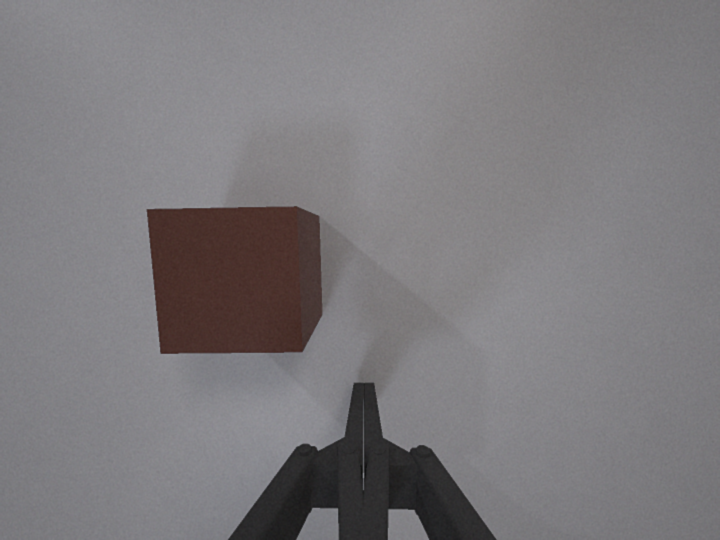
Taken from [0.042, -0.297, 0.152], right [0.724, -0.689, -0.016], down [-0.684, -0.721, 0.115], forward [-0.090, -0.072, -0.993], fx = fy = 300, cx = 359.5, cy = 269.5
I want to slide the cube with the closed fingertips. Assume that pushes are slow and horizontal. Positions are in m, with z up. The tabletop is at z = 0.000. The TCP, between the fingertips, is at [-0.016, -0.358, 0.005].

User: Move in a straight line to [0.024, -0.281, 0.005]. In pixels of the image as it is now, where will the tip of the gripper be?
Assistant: [315, 236]

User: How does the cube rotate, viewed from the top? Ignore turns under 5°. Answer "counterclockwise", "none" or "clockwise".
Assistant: counterclockwise
